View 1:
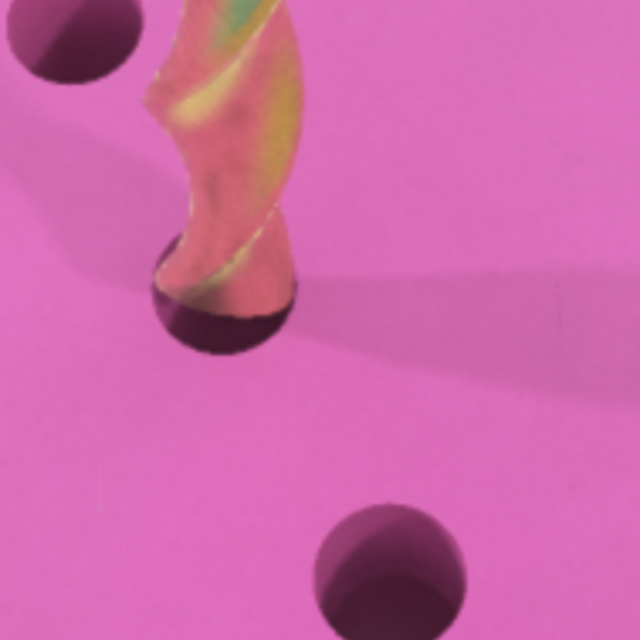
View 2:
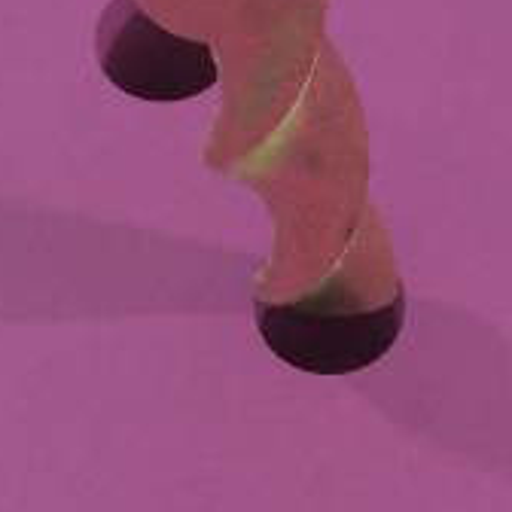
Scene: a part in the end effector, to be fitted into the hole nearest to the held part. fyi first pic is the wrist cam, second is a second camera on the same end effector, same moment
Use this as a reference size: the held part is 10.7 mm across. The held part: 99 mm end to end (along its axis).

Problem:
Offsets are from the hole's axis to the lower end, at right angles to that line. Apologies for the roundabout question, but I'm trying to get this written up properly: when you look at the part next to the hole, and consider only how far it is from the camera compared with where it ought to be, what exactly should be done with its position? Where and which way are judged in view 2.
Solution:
Move it closer to the camera
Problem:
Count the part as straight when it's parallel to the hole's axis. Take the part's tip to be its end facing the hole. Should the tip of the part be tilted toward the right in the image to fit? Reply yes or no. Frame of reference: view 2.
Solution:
no
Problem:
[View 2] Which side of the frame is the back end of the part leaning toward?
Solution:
Left
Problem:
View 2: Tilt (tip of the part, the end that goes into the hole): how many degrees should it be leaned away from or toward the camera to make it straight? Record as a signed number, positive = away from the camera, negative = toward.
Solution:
-5°
